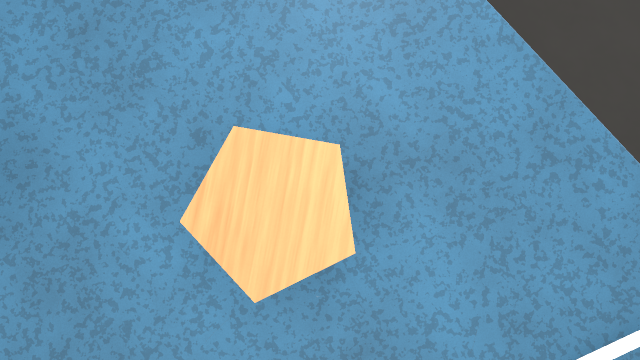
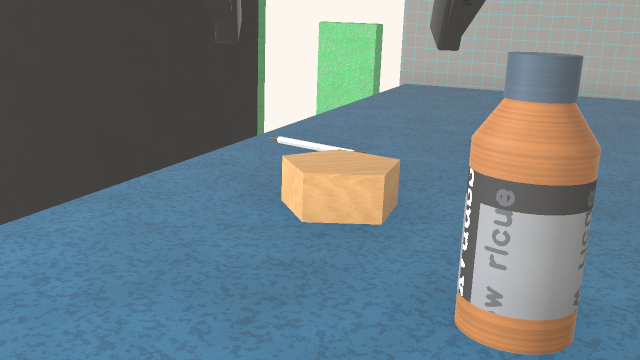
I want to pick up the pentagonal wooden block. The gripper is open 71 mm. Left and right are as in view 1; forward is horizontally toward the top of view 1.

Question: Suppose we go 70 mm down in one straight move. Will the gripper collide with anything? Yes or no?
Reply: No
